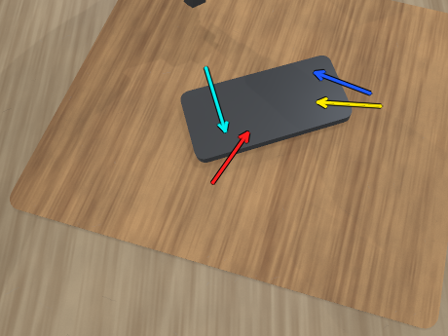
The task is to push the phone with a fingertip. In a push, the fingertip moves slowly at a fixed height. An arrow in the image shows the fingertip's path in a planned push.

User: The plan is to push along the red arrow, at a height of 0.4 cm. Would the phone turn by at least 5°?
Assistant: Yes.
